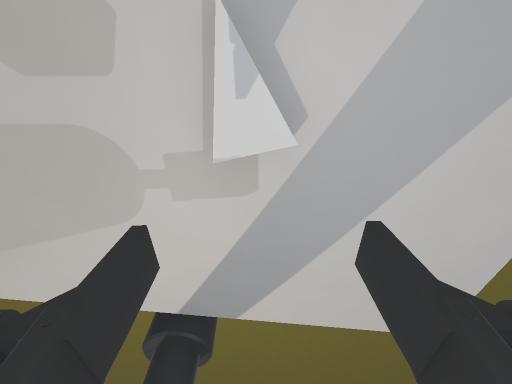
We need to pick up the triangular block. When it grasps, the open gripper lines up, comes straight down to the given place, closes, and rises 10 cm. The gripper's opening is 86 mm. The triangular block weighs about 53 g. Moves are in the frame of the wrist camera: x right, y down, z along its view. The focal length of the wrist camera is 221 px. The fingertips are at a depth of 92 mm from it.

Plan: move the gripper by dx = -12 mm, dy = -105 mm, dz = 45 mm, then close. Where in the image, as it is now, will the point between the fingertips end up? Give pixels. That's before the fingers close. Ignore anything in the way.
(237, 58)

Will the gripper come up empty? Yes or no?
No
